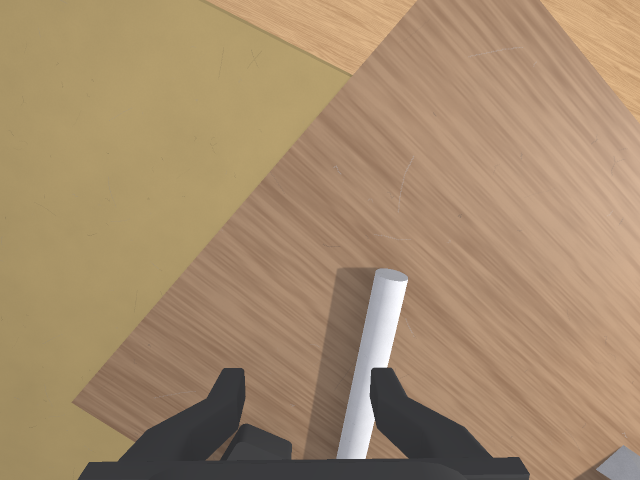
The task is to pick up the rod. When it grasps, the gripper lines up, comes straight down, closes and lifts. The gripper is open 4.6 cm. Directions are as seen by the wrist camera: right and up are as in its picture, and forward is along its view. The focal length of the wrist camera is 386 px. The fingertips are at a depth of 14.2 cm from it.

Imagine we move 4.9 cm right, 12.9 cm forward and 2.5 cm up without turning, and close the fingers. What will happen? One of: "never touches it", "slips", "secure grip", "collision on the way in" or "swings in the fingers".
secure grip

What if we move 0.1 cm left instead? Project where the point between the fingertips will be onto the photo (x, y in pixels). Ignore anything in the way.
[304, 383]

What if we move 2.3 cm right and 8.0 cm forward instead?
[352, 332]

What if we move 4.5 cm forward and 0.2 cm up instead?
[310, 344]

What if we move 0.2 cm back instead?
[307, 385]

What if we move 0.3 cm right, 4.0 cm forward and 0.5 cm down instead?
[317, 362]

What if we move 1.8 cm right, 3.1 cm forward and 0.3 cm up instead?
[350, 351]

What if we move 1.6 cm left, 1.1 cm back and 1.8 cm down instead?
[258, 449]

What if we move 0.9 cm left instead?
[283, 384]
